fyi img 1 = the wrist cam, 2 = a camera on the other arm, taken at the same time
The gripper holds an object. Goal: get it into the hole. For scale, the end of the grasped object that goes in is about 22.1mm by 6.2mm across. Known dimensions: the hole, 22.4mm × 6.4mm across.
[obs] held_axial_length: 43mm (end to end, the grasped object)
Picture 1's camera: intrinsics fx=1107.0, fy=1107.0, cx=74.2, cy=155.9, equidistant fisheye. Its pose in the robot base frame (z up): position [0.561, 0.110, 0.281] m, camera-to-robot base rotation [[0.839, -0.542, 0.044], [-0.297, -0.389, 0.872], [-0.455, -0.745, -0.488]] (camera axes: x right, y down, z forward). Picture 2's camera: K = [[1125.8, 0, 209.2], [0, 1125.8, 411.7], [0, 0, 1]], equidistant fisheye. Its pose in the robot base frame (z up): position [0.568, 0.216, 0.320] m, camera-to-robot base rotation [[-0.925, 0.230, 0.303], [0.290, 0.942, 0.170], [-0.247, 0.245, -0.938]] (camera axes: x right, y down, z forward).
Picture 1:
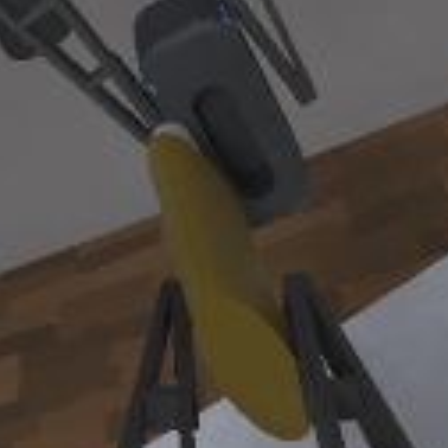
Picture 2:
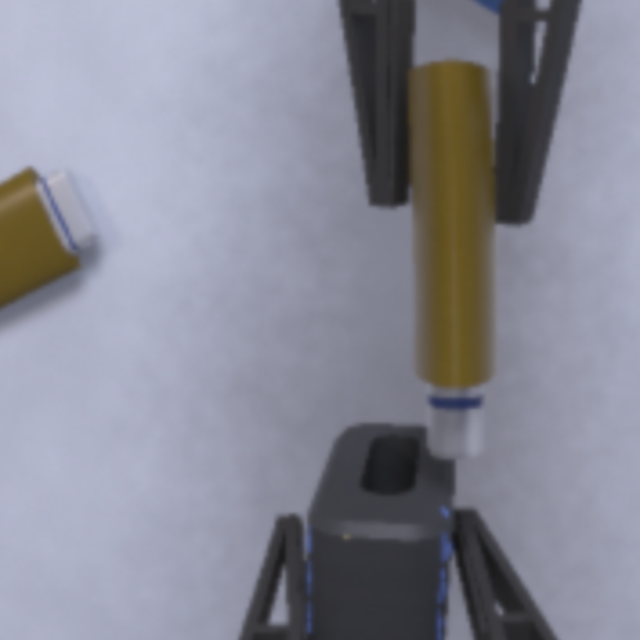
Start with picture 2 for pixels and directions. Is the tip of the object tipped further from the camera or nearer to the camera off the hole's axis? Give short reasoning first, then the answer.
If it were straight, the object would be seen about 72° from end-on
It's seen about 78° from end-on
Its rear end leans 78 - 72 = 6° further from the camera, so its tip points nearer to the camera
=> nearer
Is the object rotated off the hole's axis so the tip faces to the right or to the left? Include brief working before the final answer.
Tip at (455, 439)
30 mm back along its center line: (453, 188)
If it were straight, that would be at (463, 189)
The difference has a component of 9.4 px to the left
At about 8.59 px/mm, that's 9.4 / 8.59 = 1.1 mm
Its rear end leans asin(1.1 / 30) = 2° that way, so its tip points to the right
=> right
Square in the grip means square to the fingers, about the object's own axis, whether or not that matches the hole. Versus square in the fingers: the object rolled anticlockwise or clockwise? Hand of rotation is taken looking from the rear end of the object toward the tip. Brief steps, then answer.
Across its tip, its midline runs from (431, 439) to (479, 439)
Square in the fingers, that would run from (433, 437) to (477, 442)
So it's rolled about 25° anticlockwise
=> anticlockwise
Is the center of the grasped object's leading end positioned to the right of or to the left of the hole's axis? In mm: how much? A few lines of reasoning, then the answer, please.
Tip at (455, 439), hole at (391, 462)
Gap along the axis ≈ 3.6 mm
Pushed straight in, it lands at (454, 467)
Its miss has a component of 62.5 px to the right
Scale that way ≈ 8.16 px/mm
Offset = 62.5 / 8.16 = 7.7 mm
=> 7.7 mm right
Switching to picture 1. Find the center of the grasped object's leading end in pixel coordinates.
(191, 174)
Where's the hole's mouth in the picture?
(234, 144)
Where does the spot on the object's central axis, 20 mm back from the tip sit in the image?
(218, 255)
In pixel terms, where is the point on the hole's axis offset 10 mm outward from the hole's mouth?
(244, 177)
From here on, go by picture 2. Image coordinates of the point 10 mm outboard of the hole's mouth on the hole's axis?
(394, 383)
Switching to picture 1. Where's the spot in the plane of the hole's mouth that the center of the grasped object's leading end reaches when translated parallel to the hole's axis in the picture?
(188, 162)
